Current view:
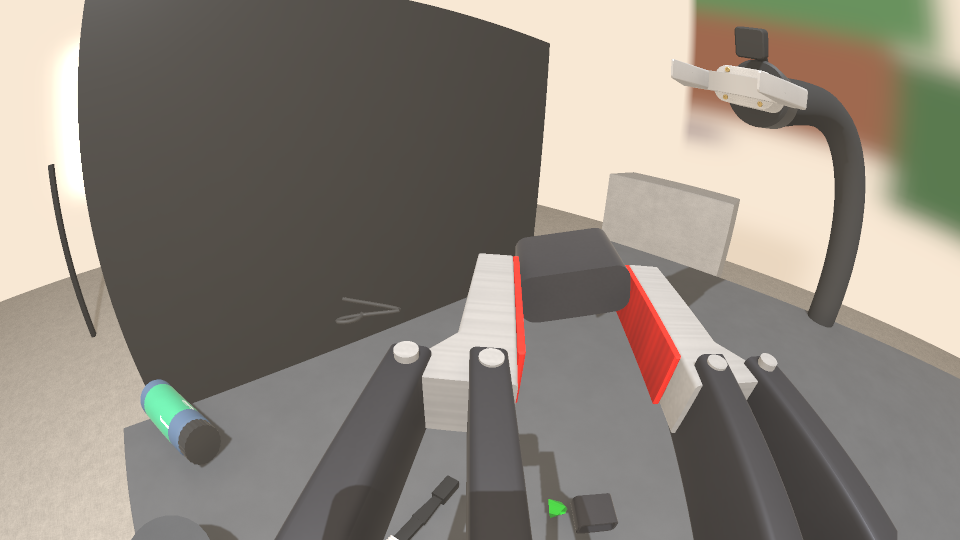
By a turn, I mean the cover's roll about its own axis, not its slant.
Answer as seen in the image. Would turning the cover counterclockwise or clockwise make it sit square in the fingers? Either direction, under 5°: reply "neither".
clockwise

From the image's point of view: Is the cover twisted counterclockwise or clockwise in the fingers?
counterclockwise
